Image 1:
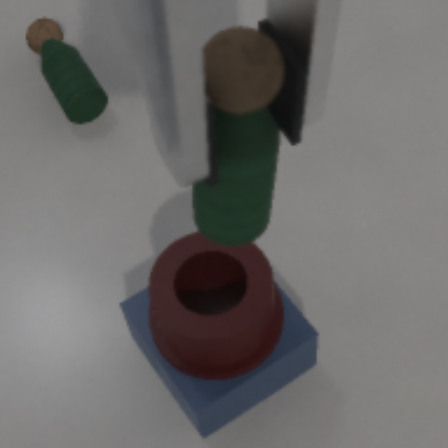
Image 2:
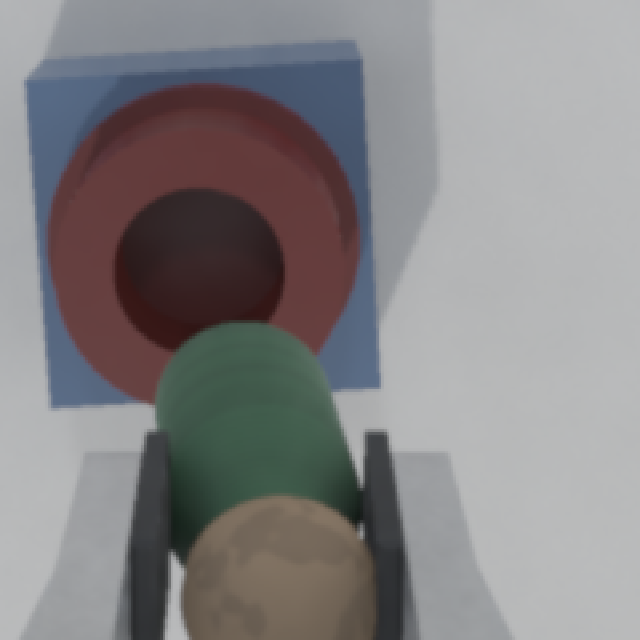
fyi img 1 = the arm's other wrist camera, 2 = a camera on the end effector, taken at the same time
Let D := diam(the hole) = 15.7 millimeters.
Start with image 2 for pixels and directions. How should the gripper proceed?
Tilt the held game piece's rear end 4° to the left and 3° toward the top of the picture, pivoting on its leading end. Move the held game piece 4 mm to the left and 5 mm toward the top of the picture. Then slide it straight in.
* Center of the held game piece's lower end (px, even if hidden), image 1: x=231, y=214
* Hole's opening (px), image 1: x=210, y=282
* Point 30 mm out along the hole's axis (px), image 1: x=197, y=201
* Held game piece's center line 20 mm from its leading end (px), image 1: x=235, y=146
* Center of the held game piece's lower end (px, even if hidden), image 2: x=242, y=405
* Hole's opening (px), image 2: x=199, y=272
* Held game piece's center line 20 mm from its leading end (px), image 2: x=260, y=496
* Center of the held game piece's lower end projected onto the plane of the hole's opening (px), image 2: x=246, y=322
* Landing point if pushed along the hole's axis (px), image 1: x=239, y=289
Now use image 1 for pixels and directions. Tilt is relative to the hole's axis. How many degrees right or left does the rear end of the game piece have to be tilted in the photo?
5° left.
